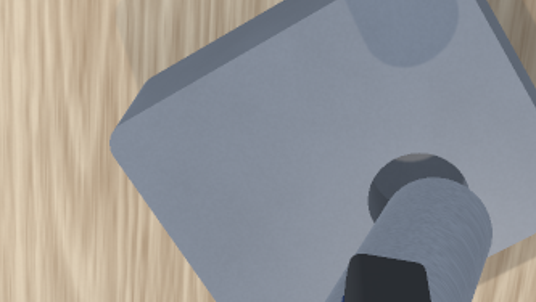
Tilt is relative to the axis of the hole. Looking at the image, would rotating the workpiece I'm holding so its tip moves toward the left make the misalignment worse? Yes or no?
No

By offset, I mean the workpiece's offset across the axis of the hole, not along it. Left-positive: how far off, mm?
-3.2 mm

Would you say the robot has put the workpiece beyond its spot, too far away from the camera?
No

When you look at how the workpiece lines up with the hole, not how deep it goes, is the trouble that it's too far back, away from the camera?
No

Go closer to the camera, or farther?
Farther.

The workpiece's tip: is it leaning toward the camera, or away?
away

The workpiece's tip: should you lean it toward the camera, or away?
toward

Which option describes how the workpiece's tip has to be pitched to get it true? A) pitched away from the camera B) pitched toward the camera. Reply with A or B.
B
